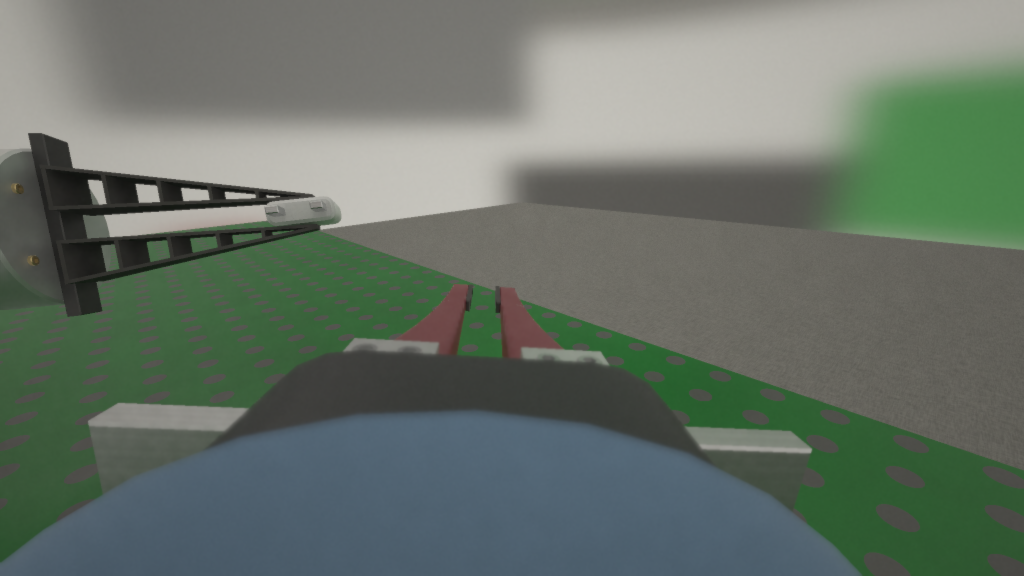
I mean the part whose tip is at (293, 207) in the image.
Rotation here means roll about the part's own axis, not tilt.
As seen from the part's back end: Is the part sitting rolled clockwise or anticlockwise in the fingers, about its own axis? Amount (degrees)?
clockwise, 3°
